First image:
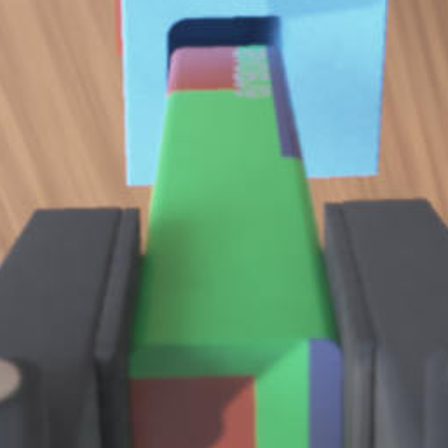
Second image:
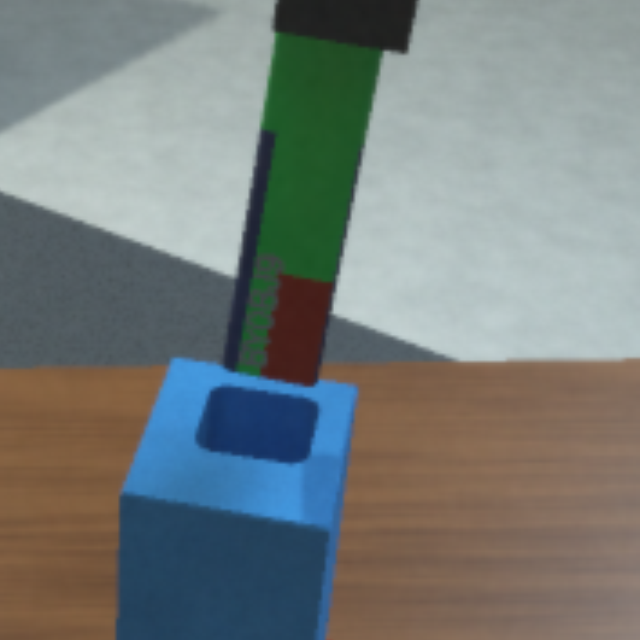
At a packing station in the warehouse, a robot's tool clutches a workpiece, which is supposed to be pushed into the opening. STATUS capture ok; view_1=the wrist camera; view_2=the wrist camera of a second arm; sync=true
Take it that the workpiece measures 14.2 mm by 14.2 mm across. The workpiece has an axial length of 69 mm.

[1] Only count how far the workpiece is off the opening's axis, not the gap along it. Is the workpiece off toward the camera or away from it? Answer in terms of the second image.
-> away
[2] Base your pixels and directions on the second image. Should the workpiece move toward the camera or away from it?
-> toward
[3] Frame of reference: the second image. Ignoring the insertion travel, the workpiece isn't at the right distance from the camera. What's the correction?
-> Bring it closer to the camera.
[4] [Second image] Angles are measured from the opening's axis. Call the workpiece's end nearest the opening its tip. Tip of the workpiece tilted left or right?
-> Left
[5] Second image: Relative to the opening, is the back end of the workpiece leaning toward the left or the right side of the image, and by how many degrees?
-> Toward the right side, 4 degrees
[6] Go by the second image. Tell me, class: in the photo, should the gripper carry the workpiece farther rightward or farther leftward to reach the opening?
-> It should carry it farther leftward.
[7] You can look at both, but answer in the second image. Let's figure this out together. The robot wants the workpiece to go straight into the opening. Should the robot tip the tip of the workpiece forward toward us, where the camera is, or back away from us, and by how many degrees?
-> Back away from us, 5 degrees.
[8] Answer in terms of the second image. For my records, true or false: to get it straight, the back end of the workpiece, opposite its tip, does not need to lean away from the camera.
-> True
